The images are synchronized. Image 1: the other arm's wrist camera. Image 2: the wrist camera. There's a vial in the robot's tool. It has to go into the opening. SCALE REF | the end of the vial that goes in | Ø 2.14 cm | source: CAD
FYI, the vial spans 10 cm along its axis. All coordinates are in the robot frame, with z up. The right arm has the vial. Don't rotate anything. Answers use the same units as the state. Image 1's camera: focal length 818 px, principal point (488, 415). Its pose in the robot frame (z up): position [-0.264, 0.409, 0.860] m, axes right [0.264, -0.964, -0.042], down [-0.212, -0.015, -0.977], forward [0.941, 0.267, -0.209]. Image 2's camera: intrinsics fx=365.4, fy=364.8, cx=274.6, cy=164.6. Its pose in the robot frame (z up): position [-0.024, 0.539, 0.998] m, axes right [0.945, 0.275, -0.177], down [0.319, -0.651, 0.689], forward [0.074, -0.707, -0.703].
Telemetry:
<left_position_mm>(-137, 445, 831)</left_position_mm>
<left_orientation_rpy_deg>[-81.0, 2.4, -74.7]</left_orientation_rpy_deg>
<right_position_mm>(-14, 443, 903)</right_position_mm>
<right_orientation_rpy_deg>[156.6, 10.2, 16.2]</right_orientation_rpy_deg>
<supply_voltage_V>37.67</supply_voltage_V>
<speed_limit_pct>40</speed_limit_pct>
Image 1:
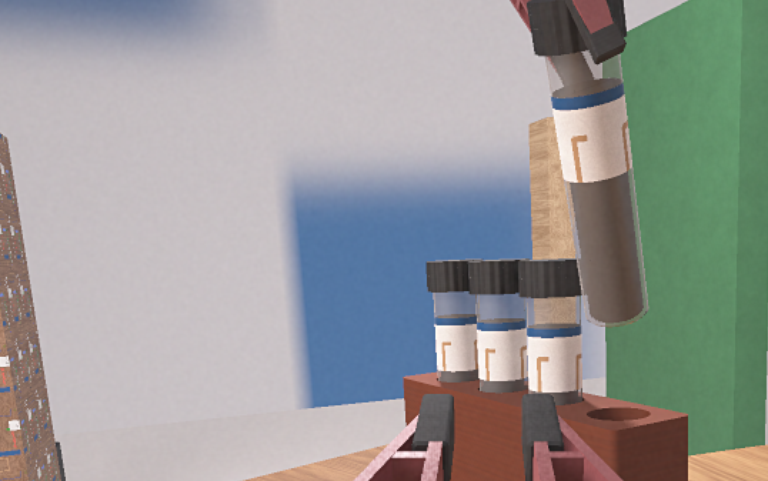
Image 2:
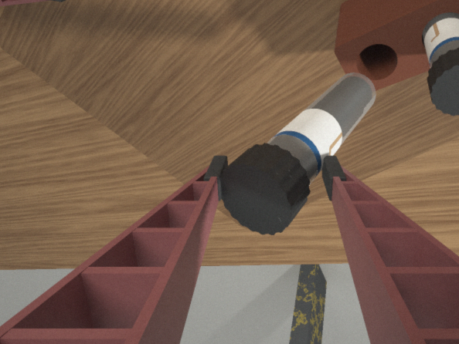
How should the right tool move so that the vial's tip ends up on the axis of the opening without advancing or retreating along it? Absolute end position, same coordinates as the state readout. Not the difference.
(-2, 444, 903)
